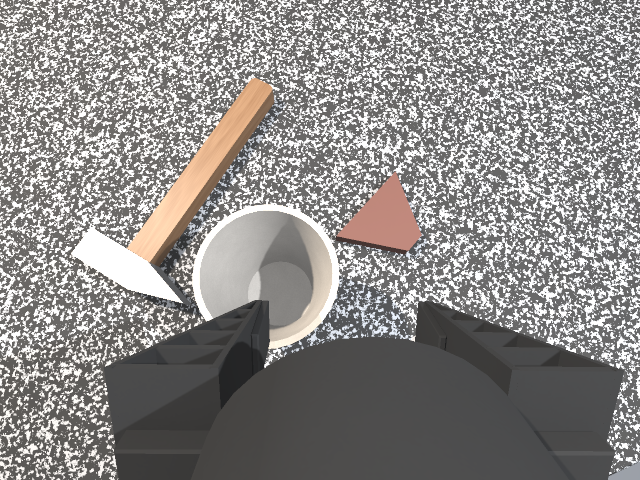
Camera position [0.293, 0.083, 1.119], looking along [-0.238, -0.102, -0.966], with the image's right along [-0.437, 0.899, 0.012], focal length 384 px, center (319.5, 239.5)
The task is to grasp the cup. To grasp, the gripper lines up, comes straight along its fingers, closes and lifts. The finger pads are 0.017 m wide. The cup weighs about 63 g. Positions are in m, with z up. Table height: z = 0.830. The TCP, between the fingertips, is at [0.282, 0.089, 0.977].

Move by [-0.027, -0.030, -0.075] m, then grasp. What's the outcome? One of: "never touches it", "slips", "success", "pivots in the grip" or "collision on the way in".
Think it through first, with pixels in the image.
Open fingertips: [259, 261] and [351, 262]
Their height above the table: 0.073 m
Way in: clear.
The fingers overlap it by 0.022 m from their tips.
Width at the pads: 0.007 m
Once gripped, the pads press on it about 15° from head-on.
Weight: about 63 g
Center of mass: [274, 285]
The pads can hold that.
Answer: success
